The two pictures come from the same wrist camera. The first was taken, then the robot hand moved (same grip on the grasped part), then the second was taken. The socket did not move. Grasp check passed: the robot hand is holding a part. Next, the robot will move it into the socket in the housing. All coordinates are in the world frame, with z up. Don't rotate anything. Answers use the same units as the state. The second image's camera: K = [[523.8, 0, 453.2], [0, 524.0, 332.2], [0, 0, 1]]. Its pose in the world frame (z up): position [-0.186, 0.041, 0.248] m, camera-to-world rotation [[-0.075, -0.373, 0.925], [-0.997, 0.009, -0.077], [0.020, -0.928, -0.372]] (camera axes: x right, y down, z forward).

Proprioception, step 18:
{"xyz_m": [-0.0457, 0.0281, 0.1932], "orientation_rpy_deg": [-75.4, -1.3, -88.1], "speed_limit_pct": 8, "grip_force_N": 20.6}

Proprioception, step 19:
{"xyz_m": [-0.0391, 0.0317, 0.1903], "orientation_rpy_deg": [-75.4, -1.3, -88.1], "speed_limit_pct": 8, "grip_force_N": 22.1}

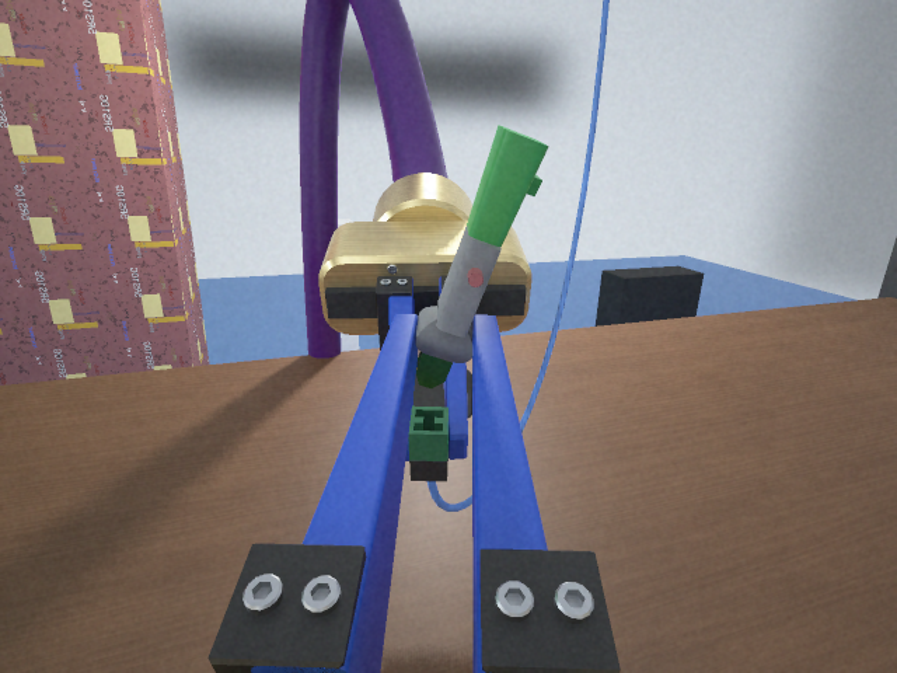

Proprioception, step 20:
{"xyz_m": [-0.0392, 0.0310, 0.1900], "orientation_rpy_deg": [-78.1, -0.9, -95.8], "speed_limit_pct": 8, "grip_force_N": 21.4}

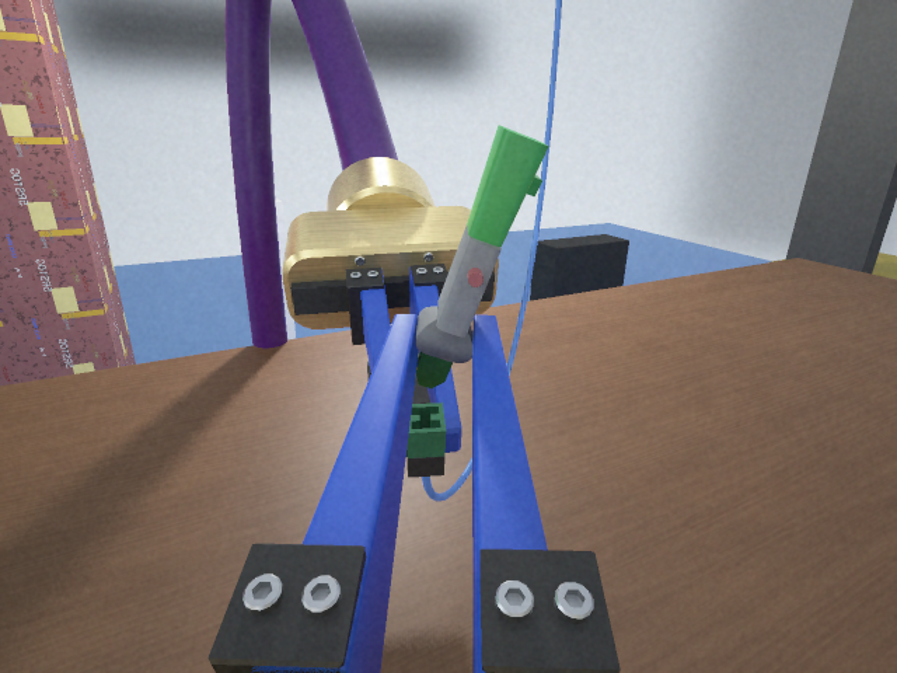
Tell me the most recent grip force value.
21.4 N

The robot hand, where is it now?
[-0.0392, 0.0310, 0.1900]

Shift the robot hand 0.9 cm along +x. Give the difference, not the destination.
[0.0090, 0.0000, 0.0000]
